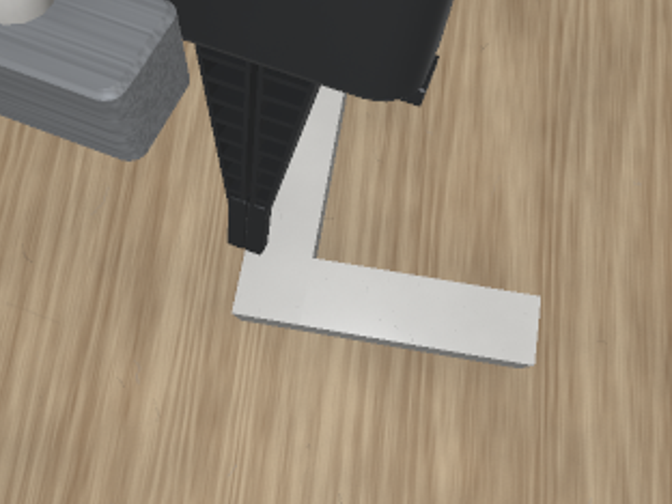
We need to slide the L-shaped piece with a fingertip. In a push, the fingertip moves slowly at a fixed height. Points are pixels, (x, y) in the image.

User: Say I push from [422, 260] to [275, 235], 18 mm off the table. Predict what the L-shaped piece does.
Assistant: It slides along with almost no turn.
